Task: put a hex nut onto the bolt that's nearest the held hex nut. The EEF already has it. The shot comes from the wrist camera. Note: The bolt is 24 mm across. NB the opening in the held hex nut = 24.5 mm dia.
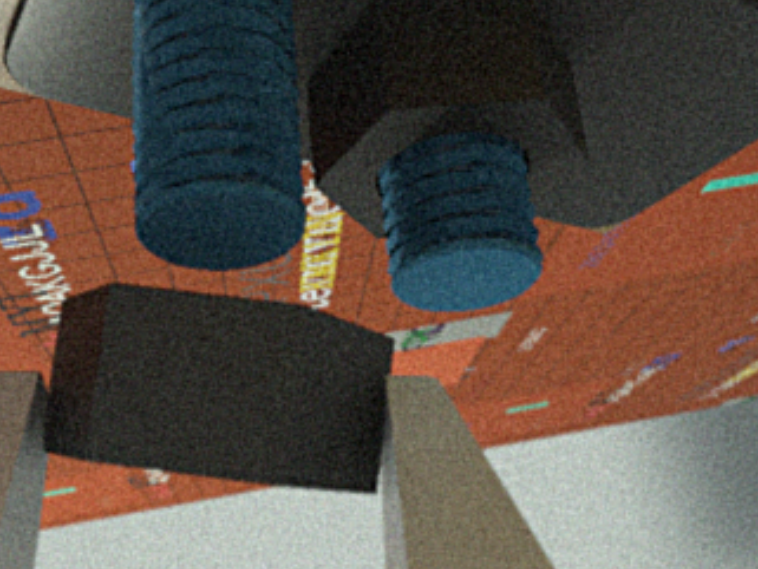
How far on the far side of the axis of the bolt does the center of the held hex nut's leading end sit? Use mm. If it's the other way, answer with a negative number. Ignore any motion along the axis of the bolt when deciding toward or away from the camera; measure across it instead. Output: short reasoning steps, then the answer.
Leading end at [226, 317], bolt at [221, 234]
Gap along the axis ≈ 11.7 mm
Pushed straight on, it lands at [224, 239]
Its miss has a component of 4.7 px farther from the camera
Scale that way ≈ 3.58 px/mm
Offset = 4.7 / 3.58 = 1.3 mm
So: 1.3
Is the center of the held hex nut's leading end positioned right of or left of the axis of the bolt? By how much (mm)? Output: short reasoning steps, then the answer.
Leading end at [226, 317], bolt at [221, 234]
Gap along the axis ≈ 11.7 mm
Pushed straight on, it lands at [224, 239]
Its miss has a component of 2.6 px right
Scale that way ≈ 7.42 px/mm
Offset = 2.6 / 7.42 = 0.4 mm
So: 0.4 mm right
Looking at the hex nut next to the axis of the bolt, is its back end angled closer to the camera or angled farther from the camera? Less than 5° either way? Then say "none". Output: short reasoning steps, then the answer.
If it were straight, the hex nut would be seen about 66° from end-on
It's seen about 82° from end-on
Its back end leans 82 - 66 = 16° farther from the camera, so its leading end points closer to the camera
So: farther
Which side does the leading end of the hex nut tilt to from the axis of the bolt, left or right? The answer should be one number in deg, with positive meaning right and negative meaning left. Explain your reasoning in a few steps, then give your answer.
Leading end at [226, 317]
20 mm back along its center line: [206, 469]
If it were straight, that would be at [232, 465]
The difference has a component of 26.6 px left
At about 7.92 px/mm, that's 26.6 / 7.92 = 3.4 mm
Its back end leans asin(3.4 / 20) = 10° that way, so its leading end points right
So: 10
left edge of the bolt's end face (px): [140, 237]
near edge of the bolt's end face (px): [219, 192]
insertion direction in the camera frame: [-0.06, -0.93, 0.37]
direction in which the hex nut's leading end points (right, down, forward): [0.13, -0.99, 0.10]
